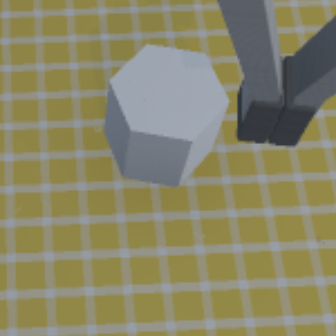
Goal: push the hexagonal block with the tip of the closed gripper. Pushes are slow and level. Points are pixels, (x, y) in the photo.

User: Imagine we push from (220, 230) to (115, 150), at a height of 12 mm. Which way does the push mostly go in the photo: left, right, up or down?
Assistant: left

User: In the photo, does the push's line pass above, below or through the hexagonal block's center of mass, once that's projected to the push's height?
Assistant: Below it

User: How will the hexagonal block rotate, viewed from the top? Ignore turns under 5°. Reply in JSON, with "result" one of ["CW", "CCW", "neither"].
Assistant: {"result": "CW"}
